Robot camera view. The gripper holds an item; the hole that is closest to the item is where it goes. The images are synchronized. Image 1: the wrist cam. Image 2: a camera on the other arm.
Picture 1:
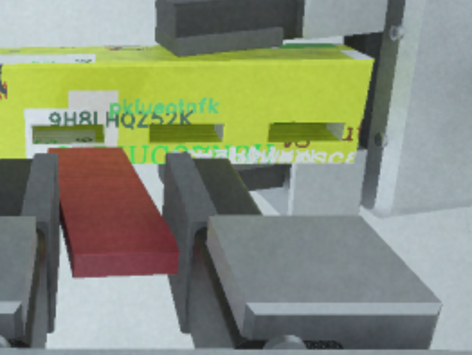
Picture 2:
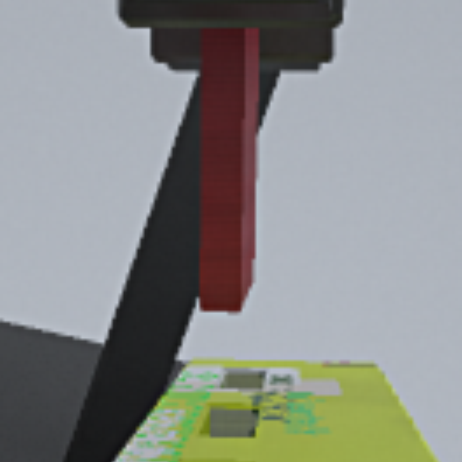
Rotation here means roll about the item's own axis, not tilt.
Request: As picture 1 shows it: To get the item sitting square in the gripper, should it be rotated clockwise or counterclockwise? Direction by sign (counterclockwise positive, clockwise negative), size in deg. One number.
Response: 3
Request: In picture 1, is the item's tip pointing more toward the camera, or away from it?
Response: Away
